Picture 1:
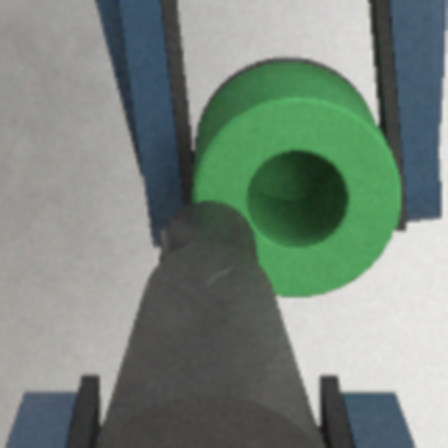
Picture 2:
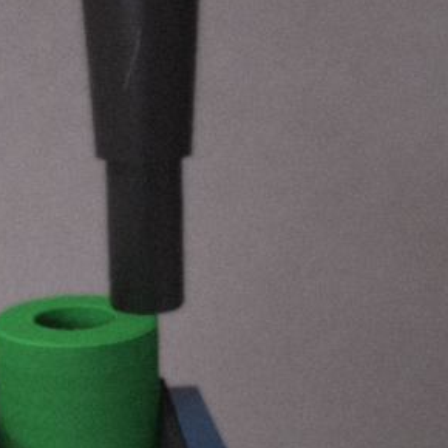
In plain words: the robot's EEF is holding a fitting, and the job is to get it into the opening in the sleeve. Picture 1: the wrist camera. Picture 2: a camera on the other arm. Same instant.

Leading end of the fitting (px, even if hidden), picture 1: [208, 245]
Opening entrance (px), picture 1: [297, 200]
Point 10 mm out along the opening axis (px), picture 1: [302, 228]
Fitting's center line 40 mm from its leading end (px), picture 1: [209, 396]
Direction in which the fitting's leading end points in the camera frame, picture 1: [0.03, -0.21, 0.98]
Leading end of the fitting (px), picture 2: [146, 304]
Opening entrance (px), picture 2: [74, 316]
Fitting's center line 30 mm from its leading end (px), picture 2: [141, 60]
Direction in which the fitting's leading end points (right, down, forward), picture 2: [0.04, 0.98, 0.21]
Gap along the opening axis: 0 mm
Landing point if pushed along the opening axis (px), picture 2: [147, 305]
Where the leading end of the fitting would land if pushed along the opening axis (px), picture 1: [208, 245]
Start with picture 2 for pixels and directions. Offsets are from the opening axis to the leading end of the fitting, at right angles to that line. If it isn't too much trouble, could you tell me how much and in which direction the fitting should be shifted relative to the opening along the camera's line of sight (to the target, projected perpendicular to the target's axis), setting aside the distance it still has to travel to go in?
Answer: 4 mm toward the camera
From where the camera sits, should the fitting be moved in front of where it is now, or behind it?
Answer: in front
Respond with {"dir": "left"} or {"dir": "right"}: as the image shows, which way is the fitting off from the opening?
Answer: {"dir": "right"}
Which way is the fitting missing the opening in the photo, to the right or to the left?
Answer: It's missing it to the right.
